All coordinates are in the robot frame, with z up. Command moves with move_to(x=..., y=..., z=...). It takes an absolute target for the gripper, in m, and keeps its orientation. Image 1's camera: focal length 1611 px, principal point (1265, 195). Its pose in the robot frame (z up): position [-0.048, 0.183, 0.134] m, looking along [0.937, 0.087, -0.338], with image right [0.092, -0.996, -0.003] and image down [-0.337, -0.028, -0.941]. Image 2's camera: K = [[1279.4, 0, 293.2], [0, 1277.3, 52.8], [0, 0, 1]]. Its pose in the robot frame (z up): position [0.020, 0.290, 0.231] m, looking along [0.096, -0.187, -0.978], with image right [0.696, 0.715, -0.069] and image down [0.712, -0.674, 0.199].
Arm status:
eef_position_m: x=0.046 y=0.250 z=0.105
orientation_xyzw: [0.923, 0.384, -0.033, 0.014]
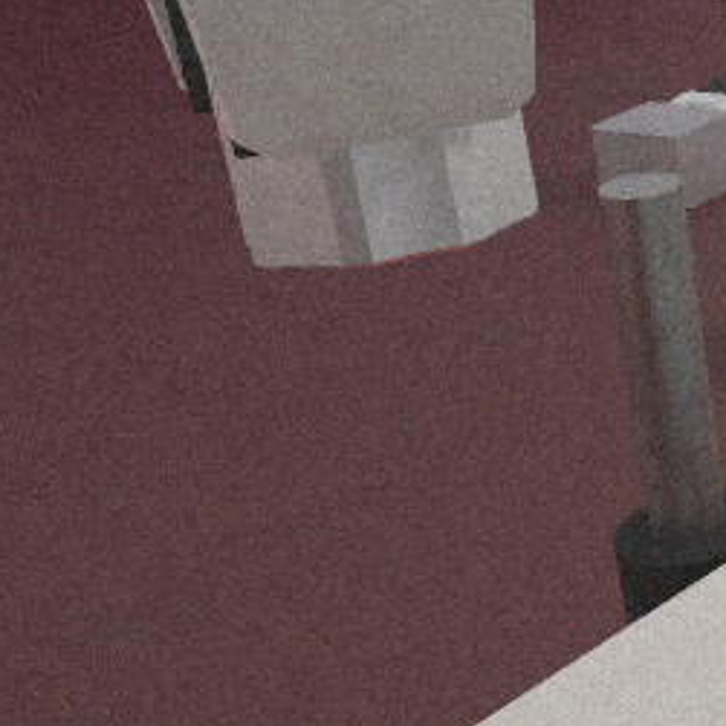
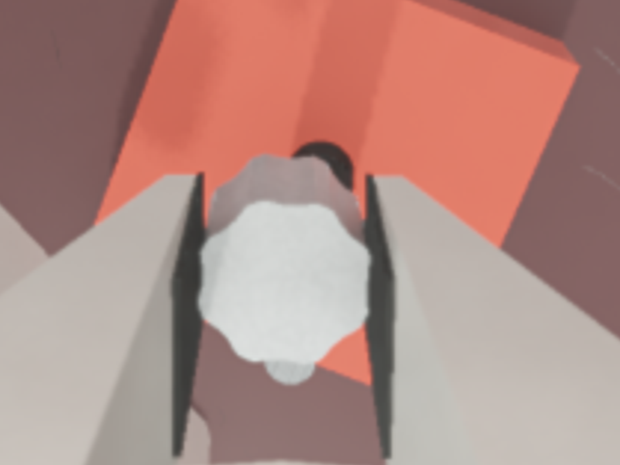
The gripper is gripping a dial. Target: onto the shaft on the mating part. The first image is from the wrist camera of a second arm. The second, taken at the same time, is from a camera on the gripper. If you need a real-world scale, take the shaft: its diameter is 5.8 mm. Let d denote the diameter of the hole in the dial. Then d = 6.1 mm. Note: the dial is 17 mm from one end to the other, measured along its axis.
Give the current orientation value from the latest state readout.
[0.923, 0.384, -0.033, 0.014]
